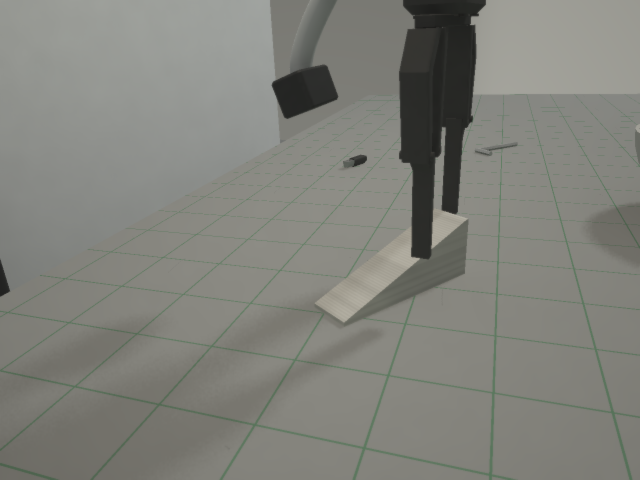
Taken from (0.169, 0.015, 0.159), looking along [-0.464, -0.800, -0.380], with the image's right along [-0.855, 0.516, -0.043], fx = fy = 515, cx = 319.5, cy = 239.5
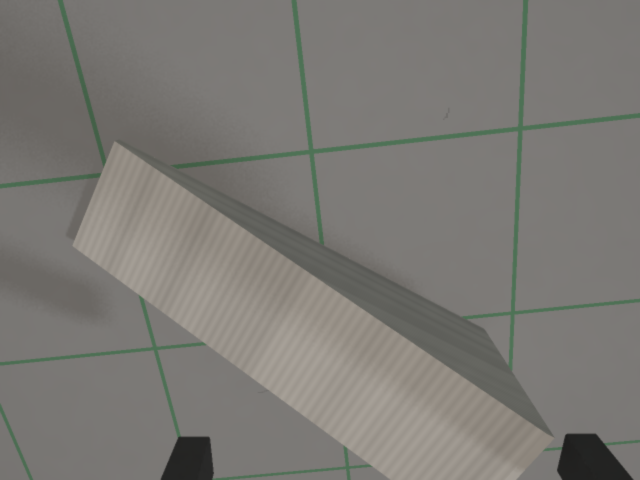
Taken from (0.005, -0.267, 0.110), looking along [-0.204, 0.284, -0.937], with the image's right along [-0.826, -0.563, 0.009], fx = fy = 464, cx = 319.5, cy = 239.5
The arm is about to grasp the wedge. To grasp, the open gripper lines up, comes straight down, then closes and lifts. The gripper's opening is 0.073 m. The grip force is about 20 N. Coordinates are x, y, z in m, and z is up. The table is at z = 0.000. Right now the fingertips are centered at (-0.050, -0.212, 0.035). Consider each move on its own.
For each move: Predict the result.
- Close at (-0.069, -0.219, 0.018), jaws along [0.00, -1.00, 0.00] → It's held firmly, and lifts cleanly.
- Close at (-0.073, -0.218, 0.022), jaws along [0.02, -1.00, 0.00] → It's held firmly, and lifts cleanly.
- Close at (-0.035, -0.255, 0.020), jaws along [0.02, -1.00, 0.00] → A finger hits the wedge on the way in.
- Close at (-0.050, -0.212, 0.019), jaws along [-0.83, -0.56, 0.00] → It slips out as the fingers close.
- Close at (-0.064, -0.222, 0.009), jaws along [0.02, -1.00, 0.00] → It's held firmly, and lifts cleanly.
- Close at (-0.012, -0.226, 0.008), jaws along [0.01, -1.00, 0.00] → It's held firmly, and lifts cleanly.
